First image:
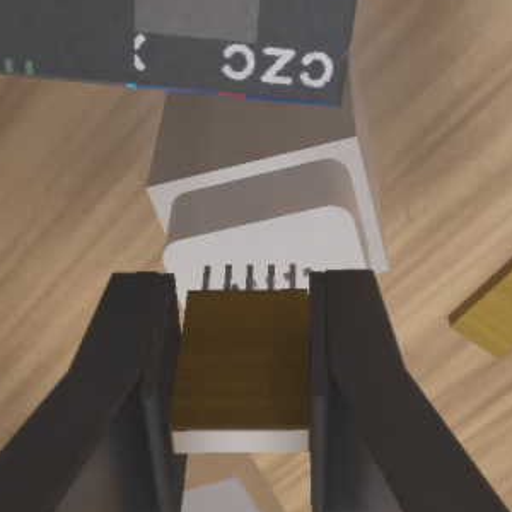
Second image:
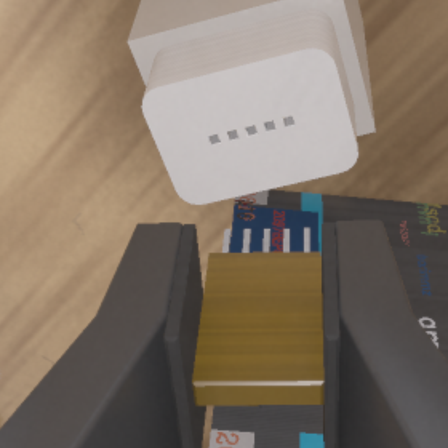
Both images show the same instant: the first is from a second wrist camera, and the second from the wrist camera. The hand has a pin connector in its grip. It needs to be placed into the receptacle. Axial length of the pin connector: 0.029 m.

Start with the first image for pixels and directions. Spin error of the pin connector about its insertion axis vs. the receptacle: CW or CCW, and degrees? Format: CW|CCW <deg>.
CW 14.2
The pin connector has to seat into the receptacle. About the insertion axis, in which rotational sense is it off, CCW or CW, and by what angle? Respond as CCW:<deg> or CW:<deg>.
CW:14.2
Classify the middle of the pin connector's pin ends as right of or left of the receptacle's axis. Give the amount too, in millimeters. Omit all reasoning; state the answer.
left, 2.6 mm
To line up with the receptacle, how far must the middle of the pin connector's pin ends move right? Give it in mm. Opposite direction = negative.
2.6
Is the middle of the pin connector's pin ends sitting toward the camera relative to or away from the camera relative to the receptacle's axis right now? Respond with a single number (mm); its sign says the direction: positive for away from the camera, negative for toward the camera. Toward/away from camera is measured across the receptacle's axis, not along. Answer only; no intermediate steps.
-8.9
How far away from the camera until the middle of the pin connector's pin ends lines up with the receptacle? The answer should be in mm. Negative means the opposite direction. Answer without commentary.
8.9
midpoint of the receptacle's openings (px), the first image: [270, 280]
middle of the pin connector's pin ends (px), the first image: [250, 267]
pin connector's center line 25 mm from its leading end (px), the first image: [242, 410]
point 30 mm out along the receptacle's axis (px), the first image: [266, 440]
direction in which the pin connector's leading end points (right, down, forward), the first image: [0.01, -0.66, 0.75]
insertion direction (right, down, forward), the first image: [0.01, -0.66, 0.75]
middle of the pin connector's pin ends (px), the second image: [267, 231]
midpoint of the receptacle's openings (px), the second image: [251, 131]
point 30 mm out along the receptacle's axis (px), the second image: [238, 273]
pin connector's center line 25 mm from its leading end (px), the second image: [260, 366]
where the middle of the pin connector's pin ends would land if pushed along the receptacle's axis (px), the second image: [269, 189]
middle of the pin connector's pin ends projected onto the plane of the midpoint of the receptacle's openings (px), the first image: [252, 223]
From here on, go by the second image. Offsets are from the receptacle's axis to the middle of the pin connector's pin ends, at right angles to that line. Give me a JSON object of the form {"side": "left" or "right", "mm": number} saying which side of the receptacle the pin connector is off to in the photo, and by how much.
{"side": "right", "mm": 3.0}
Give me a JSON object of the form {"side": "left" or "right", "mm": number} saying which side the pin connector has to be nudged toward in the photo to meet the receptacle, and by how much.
{"side": "left", "mm": 3.0}
